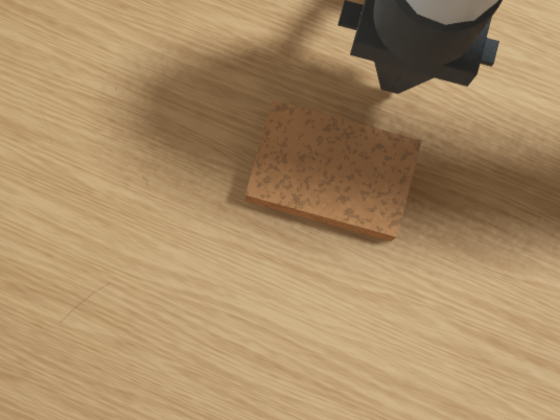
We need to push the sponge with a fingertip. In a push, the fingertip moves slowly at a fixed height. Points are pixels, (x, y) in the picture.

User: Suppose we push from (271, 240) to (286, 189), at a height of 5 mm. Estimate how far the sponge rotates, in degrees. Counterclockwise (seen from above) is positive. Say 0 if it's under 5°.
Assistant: -11
